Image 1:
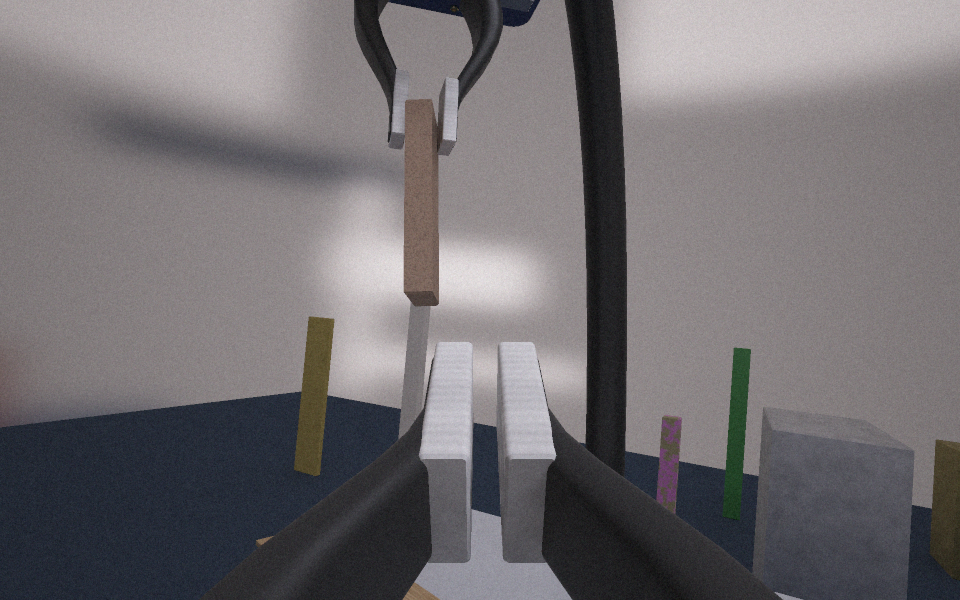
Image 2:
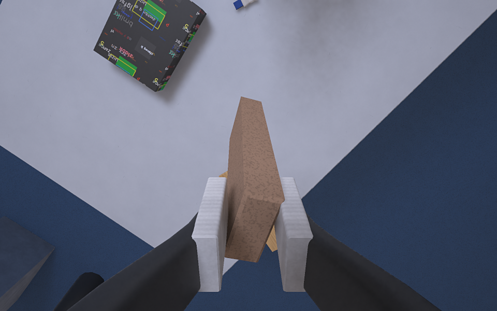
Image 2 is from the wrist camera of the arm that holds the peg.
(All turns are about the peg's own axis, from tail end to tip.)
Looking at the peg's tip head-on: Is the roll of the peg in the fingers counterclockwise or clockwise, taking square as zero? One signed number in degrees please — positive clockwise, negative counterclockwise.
-15.5
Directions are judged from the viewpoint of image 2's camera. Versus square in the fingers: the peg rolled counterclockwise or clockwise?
clockwise
